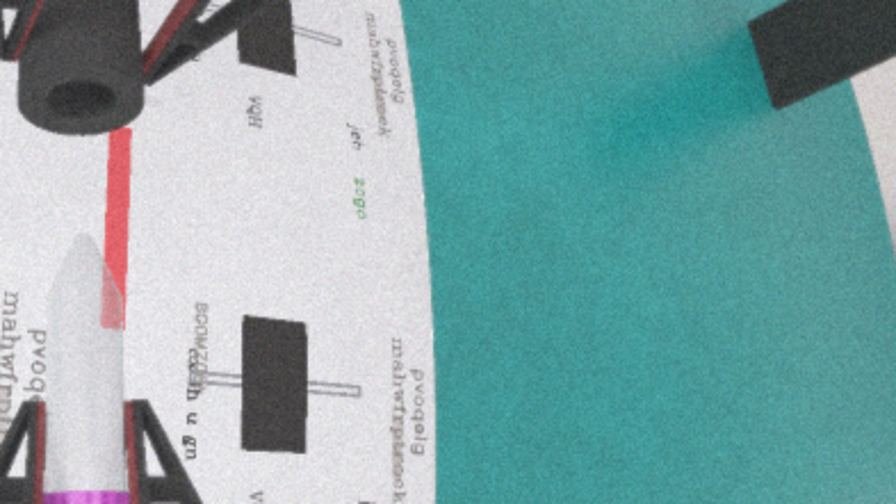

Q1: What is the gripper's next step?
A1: It's lined up and straight, so push it straight in.
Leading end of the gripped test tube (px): [83, 237]
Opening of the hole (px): [81, 103]
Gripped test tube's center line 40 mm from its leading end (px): [85, 459]
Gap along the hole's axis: 29.2 mm
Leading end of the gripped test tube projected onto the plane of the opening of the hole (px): [81, 102]
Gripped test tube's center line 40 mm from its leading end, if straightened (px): [86, 459]
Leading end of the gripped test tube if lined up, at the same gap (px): [82, 237]
